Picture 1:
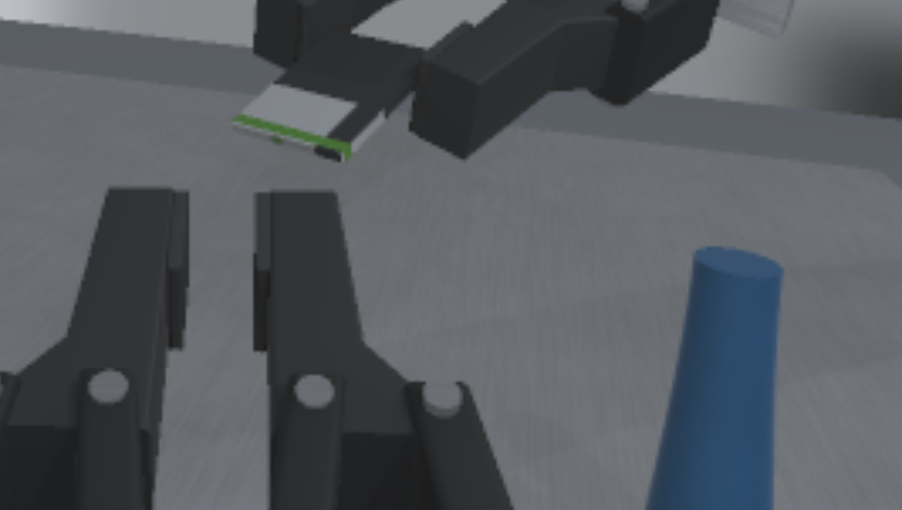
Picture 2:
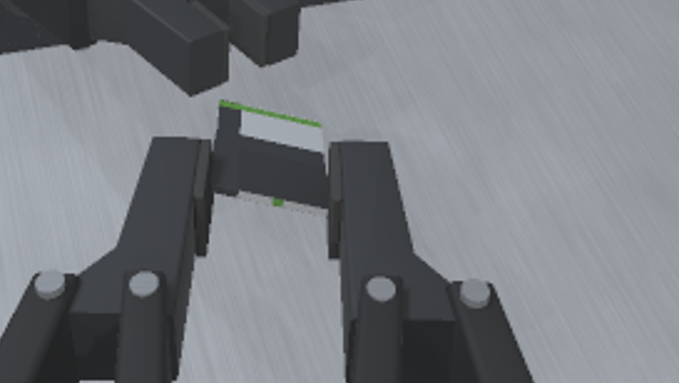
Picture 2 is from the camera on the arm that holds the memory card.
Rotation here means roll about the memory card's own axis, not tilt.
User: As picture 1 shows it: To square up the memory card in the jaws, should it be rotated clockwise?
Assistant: yes
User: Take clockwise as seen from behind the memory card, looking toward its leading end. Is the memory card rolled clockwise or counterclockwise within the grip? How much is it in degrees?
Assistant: clockwise, 14°
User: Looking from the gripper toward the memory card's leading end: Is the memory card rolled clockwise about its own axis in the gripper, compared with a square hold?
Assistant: yes
